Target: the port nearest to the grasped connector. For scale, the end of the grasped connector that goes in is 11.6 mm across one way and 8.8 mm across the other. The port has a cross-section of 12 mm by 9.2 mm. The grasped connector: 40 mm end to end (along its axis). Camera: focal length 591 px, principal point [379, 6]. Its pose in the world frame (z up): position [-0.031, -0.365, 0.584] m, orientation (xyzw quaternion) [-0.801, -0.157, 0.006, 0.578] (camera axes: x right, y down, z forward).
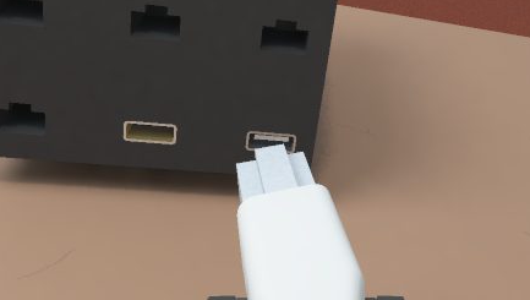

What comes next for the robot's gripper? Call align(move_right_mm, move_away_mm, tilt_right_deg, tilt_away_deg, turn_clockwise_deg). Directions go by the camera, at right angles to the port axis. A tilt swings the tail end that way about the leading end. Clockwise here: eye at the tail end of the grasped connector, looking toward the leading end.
align(0.4, -0.6, -11, 4, 10)
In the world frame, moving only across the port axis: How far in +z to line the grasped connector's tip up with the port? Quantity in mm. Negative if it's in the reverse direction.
+0.6
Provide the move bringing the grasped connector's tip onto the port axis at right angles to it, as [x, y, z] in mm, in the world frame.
[0.4, 0.2, 0.6]
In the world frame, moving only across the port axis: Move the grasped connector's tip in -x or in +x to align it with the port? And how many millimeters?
+x, 0.4 mm
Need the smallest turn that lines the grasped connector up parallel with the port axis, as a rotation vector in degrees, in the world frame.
[4, 2, -11]
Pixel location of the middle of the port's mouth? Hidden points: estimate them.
[284, 40]
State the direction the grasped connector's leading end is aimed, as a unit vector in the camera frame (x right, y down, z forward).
[-0.31, -0.30, 0.90]
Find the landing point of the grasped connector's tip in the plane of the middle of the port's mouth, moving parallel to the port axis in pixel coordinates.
[282, 42]
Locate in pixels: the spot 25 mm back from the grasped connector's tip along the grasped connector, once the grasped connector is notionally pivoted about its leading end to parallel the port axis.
[261, 285]
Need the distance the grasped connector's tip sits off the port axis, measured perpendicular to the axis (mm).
0.7 mm
